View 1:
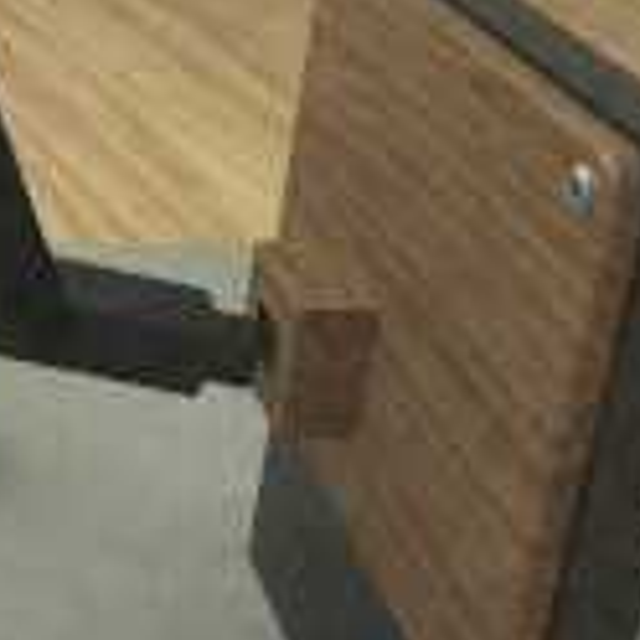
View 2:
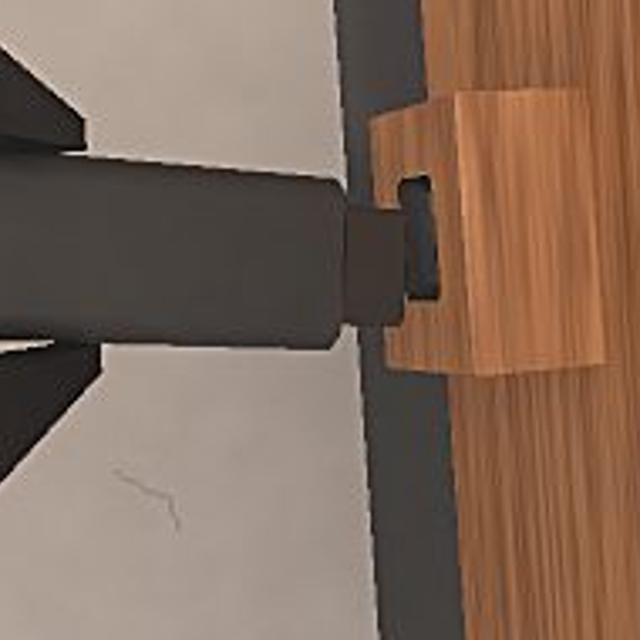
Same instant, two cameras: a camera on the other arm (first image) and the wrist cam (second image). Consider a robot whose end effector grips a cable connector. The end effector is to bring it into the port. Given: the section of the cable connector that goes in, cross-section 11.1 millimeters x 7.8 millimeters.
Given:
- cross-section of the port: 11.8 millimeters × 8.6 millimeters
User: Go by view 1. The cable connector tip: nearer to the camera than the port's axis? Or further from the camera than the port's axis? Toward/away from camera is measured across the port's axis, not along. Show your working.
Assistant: View 1: tip at [250, 353], port at [265, 336]
View 2: tip at [385, 268], port at [418, 239]
Let g be the gap along the axis, d the offset away from view 1's camera, and s the offset downward in view 1
s ≈ 2.6 mm
In view 1 it looks 2.2 mm out along the axis: 0.95 g + 0.3 d = 2.2
In view 2 it looks 2.6 mm across the axis (down is positive): -0.89 d + 0.47 s = 2.6
Solving: g = 2.8 mm, d = -1.5 mm
Answer: nearer
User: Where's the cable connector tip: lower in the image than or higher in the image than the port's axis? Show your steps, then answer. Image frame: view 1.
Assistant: Tip at [250, 353], port at [265, 336]
Gap along the axis ≈ 2.8 mm
Pushed straight in, it lands at [268, 353]
Its miss has a component of 16.9 px toward the bottom of the picture
Scale that way ≈ 6.38 px/mm
Offset = 16.9 / 6.38 = 2.6 mm
Answer: lower
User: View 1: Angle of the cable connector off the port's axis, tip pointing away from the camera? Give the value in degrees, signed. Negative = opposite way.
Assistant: -2
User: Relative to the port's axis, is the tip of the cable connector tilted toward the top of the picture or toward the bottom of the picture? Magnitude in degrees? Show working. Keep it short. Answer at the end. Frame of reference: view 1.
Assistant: Tip at [250, 353]
20 mm back along its center line: [128, 327]
If it were straight, that would be at [126, 351]
The difference has a component of 24.6 px toward the top of the picture
At about 6.52 px/mm, that's 24.6 / 6.52 = 3.8 mm
Its rear end leans asin(3.8 / 20) = 11° that way, so its tip points toward the bottom of the picture
Answer: down, 11 degrees
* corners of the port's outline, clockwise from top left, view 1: [259, 296], [279, 329], [271, 378], [251, 343]
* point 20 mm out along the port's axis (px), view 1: [142, 334]
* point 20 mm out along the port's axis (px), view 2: [214, 252]
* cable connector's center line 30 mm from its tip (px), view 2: [84, 251]
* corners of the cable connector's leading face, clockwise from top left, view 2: [368, 211], [409, 209], [404, 328], [363, 325]
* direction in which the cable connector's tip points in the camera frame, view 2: [0.86, 0.05, 0.51]
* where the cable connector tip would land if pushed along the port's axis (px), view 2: [413, 266]
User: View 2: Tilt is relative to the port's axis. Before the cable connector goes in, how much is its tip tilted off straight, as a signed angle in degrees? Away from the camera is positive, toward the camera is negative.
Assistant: +9°
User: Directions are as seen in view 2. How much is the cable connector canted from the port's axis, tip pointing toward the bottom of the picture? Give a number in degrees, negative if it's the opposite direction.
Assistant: 7
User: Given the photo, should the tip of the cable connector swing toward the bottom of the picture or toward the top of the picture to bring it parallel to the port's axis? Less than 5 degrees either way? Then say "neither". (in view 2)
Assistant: up
